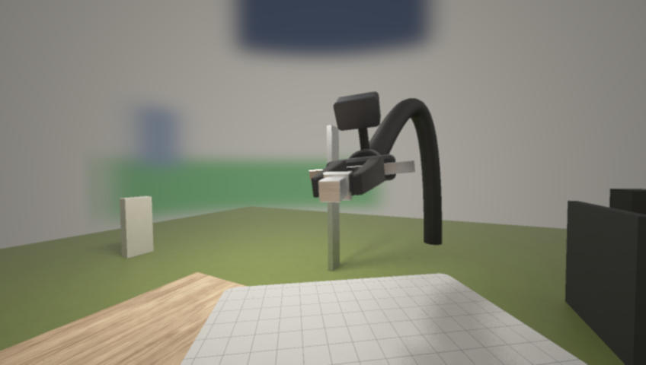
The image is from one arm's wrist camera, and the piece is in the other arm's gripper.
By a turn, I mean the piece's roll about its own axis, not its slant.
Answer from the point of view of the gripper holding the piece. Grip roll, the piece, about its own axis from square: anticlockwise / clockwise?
anticlockwise
